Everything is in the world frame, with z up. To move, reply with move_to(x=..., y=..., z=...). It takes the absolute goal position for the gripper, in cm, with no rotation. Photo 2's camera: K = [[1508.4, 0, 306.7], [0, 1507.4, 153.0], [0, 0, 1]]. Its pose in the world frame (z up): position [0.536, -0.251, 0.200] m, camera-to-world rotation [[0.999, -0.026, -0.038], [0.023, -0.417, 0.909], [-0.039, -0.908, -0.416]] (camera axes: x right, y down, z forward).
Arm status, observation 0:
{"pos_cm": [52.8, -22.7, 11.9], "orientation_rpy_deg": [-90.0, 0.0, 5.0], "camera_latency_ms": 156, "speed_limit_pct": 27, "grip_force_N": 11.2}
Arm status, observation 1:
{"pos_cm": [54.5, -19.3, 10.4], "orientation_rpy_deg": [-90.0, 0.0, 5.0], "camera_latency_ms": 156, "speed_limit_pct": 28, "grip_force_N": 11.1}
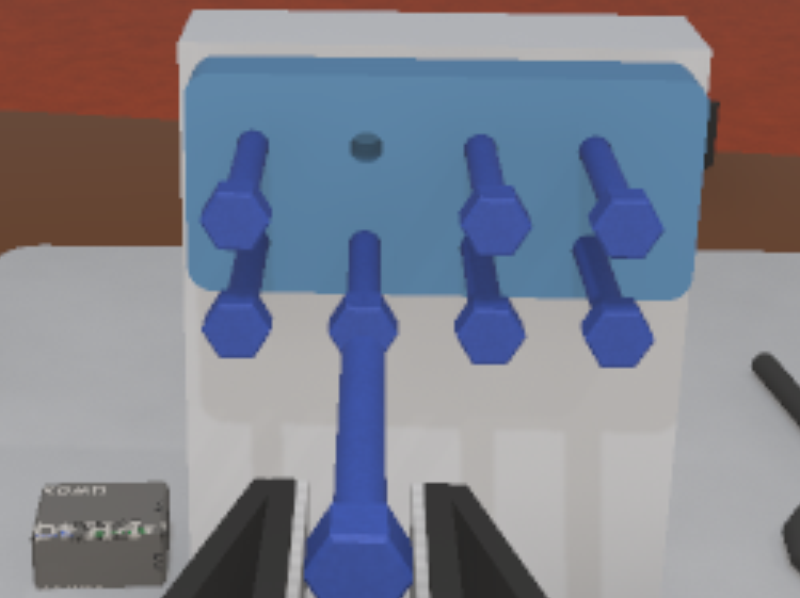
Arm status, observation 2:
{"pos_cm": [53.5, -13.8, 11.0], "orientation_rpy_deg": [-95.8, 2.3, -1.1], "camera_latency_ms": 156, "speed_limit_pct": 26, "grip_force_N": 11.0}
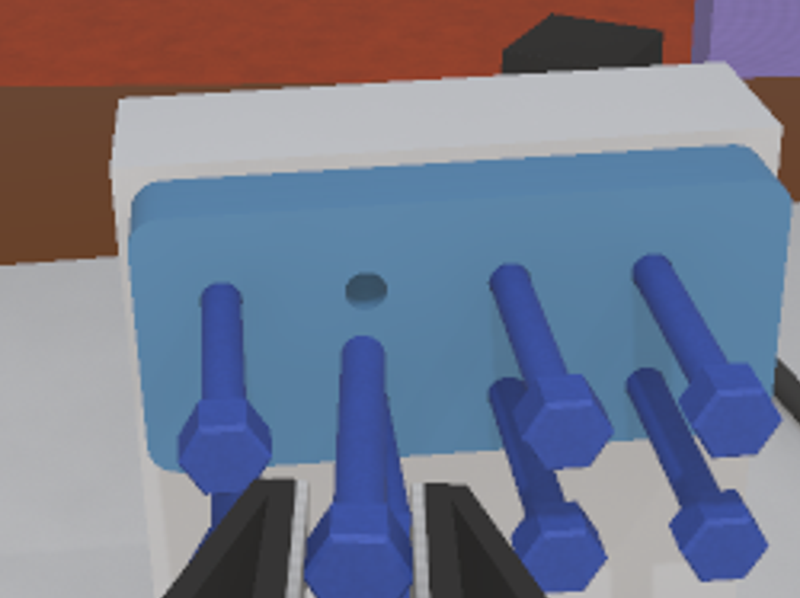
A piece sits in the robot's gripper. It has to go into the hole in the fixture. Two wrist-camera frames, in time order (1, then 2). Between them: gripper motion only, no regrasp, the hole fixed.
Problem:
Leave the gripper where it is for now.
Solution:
move_to(x=53.5, y=-13.8, z=11.0)

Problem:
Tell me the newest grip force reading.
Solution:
11.0 N

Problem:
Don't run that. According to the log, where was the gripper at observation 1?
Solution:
[54.5, -19.3, 10.4]

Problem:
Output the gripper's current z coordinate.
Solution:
11.0 cm
